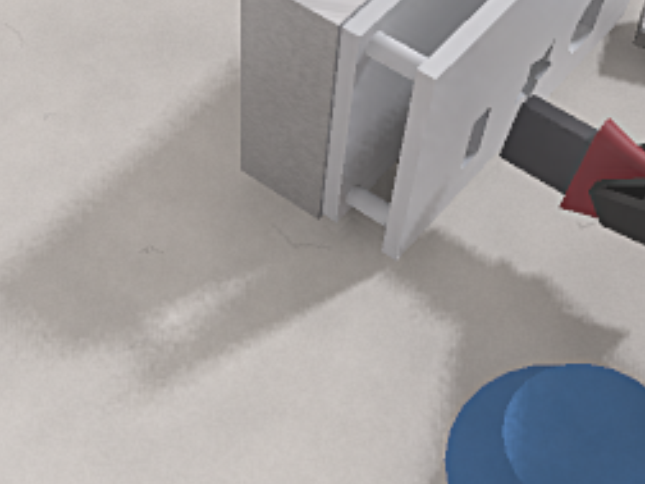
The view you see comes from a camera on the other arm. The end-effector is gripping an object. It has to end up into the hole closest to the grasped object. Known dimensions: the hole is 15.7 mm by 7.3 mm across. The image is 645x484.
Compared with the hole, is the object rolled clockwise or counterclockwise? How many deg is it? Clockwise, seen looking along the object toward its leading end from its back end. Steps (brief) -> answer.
Across its leading end, its midline runs from [504, 151] to [527, 99]
Matched to the hole, that would run from [508, 147] to [523, 103]
So it's rolled about 14° clockwise
Final answer: Clockwise, 14°
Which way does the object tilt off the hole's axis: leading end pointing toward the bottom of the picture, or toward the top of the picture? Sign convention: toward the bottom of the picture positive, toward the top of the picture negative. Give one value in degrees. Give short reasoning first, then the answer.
Leading end at [515, 125]
20 mm back along its center line: [594, 170]
If it were straight, that would be at [594, 170]
The difference has a component of 0.5 px toward the bottom of the picture
At about 4.89 px/mm, that's 0.5 / 4.89 = 0.1 mm
Its back end leans asin(0.1 / 20) = 0° that way
Final answer: 0
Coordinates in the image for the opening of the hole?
[476, 138]
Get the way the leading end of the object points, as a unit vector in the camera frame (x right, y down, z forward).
[-0.77, -0.56, 0.32]
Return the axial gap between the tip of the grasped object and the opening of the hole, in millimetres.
6.3 mm
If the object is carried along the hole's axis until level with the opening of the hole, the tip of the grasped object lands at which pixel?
[491, 112]
